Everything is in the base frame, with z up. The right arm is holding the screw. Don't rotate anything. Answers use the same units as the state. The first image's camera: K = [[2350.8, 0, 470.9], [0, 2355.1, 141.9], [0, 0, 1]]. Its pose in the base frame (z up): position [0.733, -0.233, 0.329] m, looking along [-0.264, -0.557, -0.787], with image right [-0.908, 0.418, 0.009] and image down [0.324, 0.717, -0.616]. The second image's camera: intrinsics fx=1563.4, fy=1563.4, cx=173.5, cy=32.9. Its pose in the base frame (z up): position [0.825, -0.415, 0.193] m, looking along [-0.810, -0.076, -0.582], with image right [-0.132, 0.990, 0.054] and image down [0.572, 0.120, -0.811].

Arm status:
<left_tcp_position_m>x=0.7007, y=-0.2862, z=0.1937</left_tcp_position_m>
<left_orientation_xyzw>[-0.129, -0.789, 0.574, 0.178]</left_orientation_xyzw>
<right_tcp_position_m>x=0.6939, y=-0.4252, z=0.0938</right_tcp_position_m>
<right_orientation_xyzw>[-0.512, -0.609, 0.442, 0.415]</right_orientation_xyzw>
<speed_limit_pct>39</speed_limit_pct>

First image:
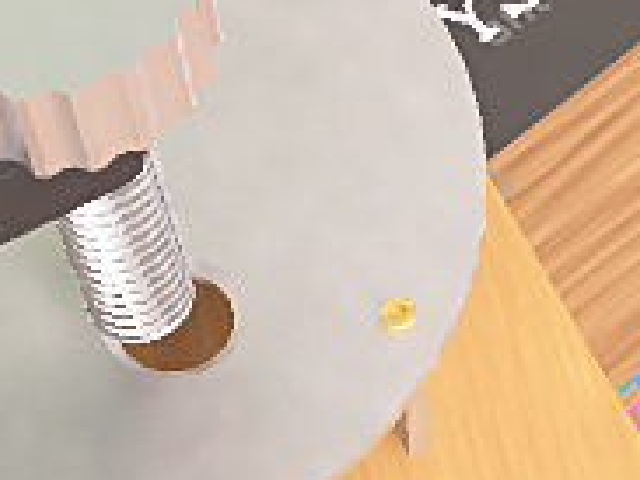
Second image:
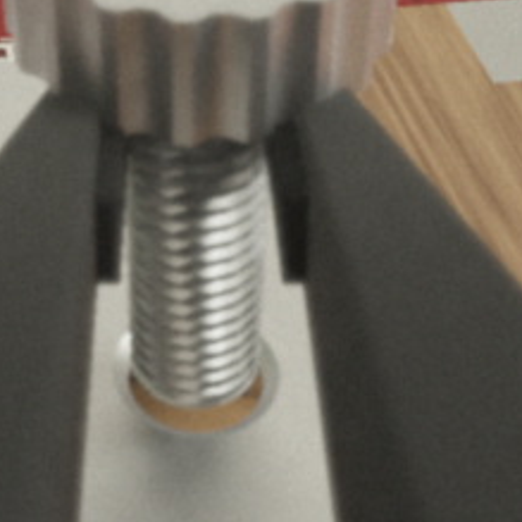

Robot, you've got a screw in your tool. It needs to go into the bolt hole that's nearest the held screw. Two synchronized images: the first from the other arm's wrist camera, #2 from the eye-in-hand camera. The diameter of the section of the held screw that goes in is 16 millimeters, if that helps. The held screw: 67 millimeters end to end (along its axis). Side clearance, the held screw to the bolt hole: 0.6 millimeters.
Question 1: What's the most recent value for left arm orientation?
[-0.129, -0.789, 0.574, 0.178]
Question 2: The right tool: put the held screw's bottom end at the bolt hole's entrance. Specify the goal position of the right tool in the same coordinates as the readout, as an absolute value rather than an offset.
x=0.6895, y=-0.4251, z=0.0870
